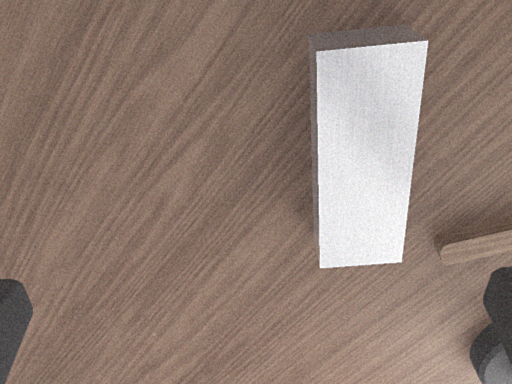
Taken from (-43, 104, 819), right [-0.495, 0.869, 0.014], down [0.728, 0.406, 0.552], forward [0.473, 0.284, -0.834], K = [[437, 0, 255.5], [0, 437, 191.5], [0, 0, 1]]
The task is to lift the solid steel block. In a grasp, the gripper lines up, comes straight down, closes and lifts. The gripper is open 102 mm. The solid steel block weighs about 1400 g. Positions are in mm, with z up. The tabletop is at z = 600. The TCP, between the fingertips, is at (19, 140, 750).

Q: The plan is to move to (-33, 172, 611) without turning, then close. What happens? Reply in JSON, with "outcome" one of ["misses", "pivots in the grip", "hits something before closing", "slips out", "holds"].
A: {"outcome": "slips out"}

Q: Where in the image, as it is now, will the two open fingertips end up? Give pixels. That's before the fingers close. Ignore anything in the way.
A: (257, 17) and (483, 12)
